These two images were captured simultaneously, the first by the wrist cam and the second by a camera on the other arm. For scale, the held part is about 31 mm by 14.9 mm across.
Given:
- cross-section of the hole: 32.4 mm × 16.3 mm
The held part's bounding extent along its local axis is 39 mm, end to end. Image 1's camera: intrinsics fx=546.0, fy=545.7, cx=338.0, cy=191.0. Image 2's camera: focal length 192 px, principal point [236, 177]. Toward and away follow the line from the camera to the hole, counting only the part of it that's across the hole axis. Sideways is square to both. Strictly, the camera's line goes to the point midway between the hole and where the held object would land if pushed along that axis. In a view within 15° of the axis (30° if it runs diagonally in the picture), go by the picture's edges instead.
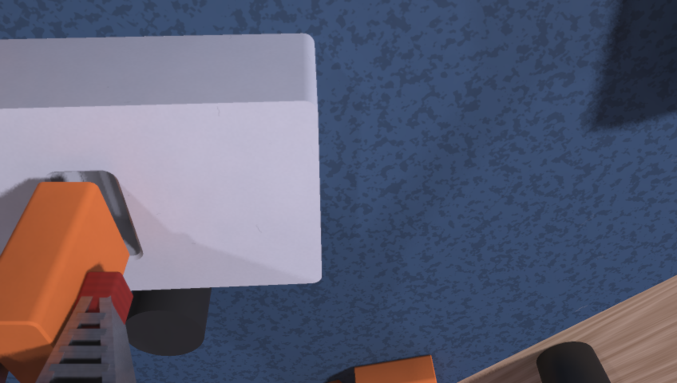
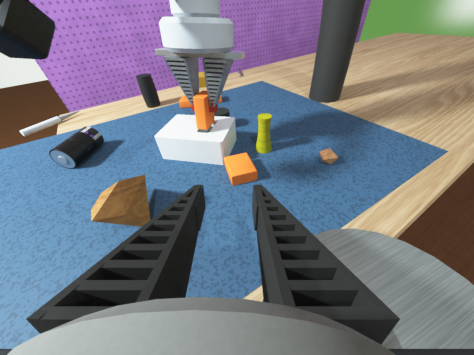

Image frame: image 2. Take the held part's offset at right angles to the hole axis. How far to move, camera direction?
3 mm away from the camera.

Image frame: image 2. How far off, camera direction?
3 mm too close to the camera.

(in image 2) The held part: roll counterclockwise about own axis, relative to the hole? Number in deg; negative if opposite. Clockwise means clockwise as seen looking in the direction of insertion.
0.4

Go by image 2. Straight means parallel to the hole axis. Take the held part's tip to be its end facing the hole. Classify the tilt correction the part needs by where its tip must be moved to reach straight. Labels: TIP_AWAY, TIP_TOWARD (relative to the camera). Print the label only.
TIP_AWAY

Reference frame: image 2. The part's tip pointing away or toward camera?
toward

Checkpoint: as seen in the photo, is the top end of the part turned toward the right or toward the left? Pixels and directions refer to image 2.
right

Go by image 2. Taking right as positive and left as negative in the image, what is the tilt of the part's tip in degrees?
-5.0°

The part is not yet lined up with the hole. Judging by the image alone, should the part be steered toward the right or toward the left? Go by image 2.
Toward the right

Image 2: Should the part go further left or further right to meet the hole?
right
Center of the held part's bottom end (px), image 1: [87, 221]
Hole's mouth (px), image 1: [97, 219]
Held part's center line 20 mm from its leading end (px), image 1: [60, 285]
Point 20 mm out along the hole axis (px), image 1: [74, 276]
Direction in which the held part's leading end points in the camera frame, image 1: [0.00, -0.73, 0.69]
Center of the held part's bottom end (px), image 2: [206, 124]
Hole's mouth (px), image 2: [207, 126]
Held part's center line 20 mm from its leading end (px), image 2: [204, 109]
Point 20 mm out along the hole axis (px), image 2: [204, 112]
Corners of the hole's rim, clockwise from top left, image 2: [205, 120], [216, 121], [208, 132], [196, 131]
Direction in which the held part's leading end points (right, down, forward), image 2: [-0.01, 0.78, 0.62]
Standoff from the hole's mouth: 4 mm
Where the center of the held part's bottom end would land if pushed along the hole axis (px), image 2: [206, 127]
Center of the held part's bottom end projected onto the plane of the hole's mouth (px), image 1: [91, 211]

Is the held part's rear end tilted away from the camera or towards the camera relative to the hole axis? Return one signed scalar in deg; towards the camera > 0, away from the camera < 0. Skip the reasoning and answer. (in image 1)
-6.0

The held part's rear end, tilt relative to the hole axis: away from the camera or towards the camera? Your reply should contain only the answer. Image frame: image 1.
Away
